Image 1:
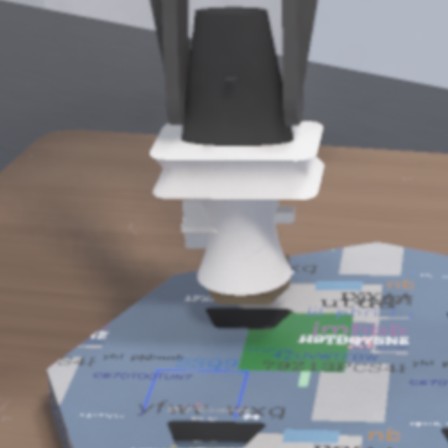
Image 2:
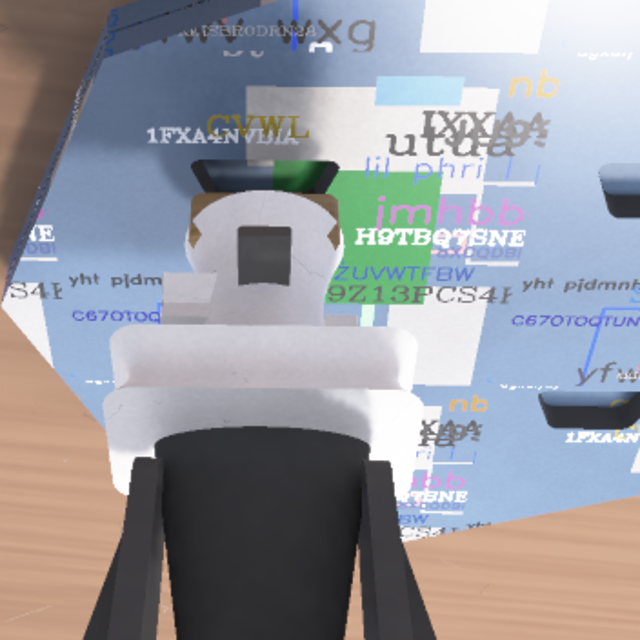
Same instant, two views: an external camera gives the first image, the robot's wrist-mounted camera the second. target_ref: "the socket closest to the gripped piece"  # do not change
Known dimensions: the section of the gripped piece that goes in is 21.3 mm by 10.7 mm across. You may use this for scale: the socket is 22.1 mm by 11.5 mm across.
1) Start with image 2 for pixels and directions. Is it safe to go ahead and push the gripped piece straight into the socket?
Yes. It's lined up and straight, so guide it straight in.
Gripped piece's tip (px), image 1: (245, 295)
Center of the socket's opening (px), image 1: (246, 318)
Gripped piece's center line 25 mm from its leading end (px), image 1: (240, 202)
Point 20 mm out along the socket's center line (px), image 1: (242, 245)
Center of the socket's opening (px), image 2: (265, 188)
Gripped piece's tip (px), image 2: (264, 218)
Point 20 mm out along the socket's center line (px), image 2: (263, 286)
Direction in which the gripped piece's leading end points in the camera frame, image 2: [0.02, -0.75, 0.67]
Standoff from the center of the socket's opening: 6.4 mm
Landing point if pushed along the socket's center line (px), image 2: (265, 188)
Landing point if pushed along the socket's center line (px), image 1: (246, 318)
